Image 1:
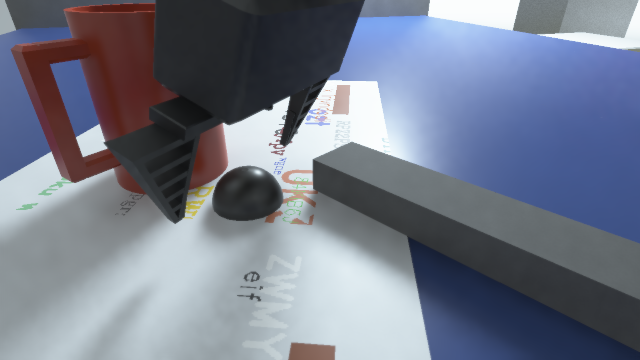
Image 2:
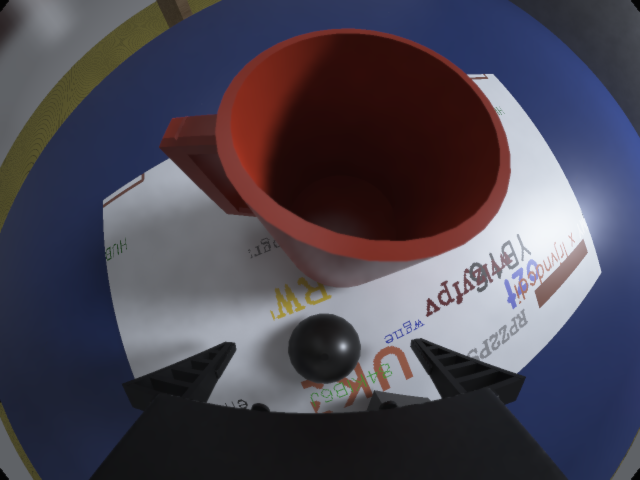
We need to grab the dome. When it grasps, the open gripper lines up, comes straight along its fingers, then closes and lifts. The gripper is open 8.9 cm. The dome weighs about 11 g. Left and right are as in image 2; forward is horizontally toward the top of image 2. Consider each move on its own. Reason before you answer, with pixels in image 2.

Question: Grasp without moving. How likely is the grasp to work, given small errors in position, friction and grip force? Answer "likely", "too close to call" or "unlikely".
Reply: Open fingertips: (236, 346) and (410, 343)
Their height above the table: 1.7 cm
Way in: clear.
The fingers overlap it by 0.4 cm from their tips.
They meet a corner or a slope.
That's too steep for friction to hold.
Answer: unlikely

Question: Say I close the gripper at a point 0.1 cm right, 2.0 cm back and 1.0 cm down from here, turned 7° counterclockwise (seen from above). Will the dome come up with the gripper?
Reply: Open fingertips: (246, 385) and (404, 366)
Their height above the table: 0.7 cm
Way in: clear.
The fingers overlap it by 0.4 cm from their tips.
They only catch its edge, so the first finger pushes it aside.
Answer: No

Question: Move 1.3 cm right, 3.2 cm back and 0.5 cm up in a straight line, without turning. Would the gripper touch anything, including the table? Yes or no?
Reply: Path of the gripper's tip: (323, 349) to (350, 409)
Height above the table: 1.7 cm to 2.2 cm
Nothing is in the way.
Answer: No

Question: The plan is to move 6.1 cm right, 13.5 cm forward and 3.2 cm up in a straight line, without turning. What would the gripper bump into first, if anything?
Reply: Path of the gripper's tip: (323, 349) to (429, 90)
Height above the table: 1.7 cm to 4.9 cm
After 3.9 cm, the body of the gripper hits the mug at (391, 267).
Answer: The mug
